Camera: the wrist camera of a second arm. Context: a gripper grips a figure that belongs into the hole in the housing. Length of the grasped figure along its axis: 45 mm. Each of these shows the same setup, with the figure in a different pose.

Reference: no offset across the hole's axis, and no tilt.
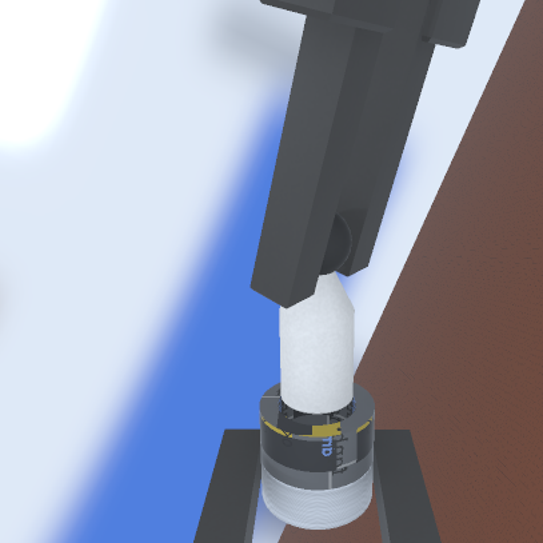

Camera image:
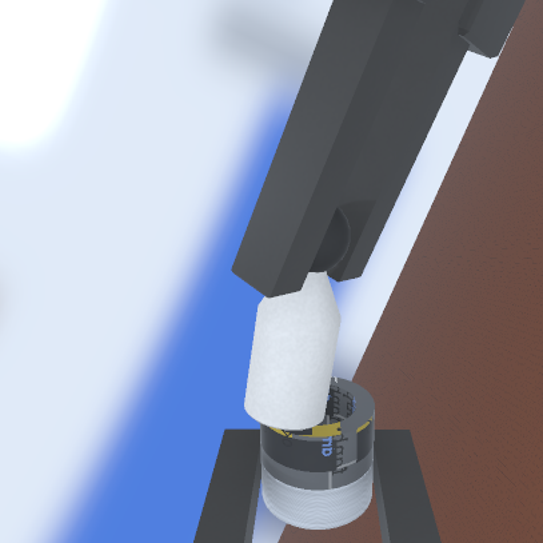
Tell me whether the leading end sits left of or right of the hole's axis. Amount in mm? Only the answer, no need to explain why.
7.2 mm left
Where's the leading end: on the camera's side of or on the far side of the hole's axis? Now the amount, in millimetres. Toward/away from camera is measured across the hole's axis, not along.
13.7 mm to the camera's side
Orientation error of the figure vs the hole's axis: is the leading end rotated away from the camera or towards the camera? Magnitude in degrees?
5° towards
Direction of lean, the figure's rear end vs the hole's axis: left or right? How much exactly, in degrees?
9° right
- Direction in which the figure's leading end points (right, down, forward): [-0.15, 0.97, 0.19]

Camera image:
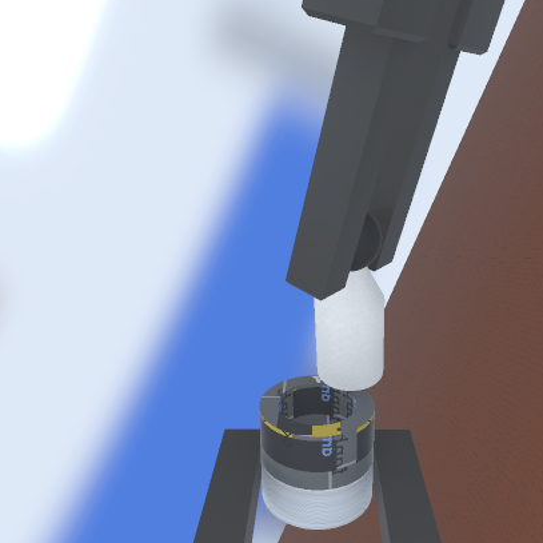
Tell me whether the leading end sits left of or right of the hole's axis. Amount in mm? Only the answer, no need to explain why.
8.0 mm right
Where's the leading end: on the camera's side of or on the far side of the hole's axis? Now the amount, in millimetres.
13.2 mm to the far side
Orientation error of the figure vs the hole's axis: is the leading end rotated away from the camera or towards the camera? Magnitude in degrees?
10° away
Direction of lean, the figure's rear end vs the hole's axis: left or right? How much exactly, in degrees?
2° left
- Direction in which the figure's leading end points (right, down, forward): [0.05, 0.90, 0.44]

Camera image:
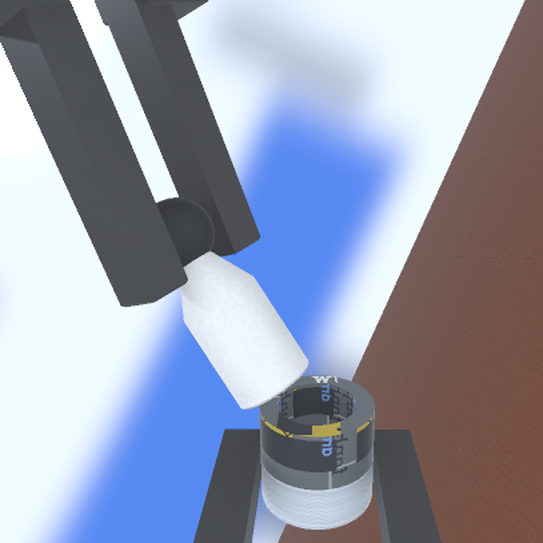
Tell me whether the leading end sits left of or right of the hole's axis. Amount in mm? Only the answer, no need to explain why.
8.9 mm left
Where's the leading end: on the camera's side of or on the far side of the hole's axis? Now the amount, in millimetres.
12.1 mm to the camera's side
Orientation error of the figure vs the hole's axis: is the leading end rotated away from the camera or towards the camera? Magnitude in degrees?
14° towards
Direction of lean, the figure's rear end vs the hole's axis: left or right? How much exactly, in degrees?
32° left
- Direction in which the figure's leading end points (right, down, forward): [0.54, 0.84, 0.05]

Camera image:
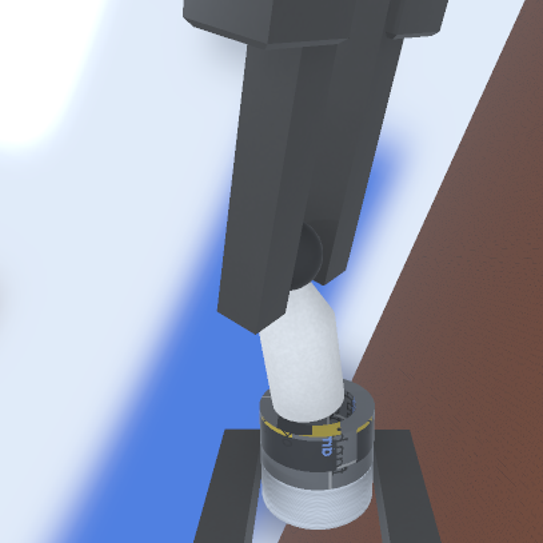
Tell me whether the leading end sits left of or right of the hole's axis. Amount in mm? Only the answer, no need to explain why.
1.9 mm left
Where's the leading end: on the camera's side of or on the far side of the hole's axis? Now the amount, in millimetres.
0.9 mm to the camera's side
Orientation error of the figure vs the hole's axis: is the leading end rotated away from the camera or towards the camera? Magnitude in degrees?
9° away
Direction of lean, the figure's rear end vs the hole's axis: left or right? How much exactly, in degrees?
7° left
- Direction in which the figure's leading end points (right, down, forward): [0.12, 0.90, 0.42]

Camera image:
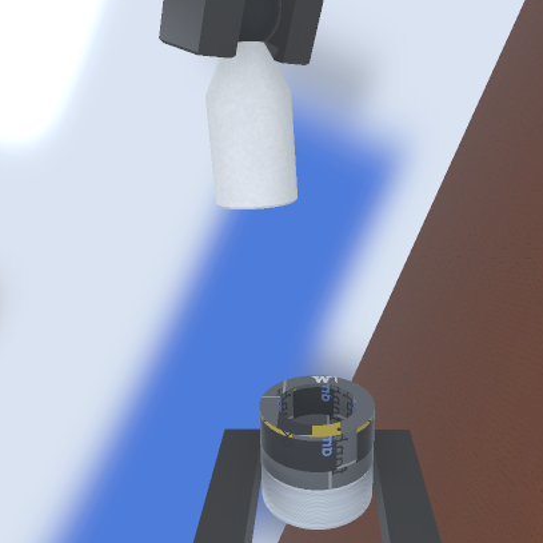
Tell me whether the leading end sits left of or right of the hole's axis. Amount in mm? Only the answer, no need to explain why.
12.3 mm left
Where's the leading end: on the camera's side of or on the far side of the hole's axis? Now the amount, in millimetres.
1.9 mm to the camera's side
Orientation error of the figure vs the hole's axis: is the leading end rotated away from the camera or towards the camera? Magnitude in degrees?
1° towards
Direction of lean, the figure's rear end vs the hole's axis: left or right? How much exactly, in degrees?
3° left
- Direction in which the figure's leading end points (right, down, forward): [0.06, 0.96, 0.26]

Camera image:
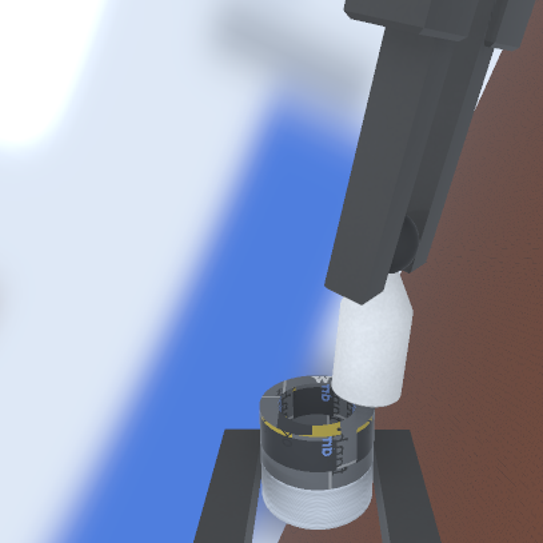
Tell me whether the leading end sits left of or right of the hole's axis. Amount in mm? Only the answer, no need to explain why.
11.5 mm right
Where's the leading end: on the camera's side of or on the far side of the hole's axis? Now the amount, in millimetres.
5.1 mm to the far side
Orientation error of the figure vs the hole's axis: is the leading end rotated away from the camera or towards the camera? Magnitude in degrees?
1° towards
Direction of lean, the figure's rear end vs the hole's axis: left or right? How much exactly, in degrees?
5° right
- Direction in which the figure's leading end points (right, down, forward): [-0.09, 0.96, 0.26]
